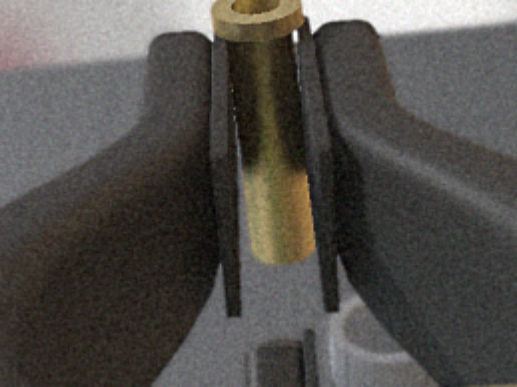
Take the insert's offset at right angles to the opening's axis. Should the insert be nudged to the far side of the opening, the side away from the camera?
No
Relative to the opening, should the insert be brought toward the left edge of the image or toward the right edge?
It should be brought toward the right edge.
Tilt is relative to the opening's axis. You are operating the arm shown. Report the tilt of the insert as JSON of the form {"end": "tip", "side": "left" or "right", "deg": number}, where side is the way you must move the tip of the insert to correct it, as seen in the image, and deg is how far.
{"end": "tip", "side": "left", "deg": 2}
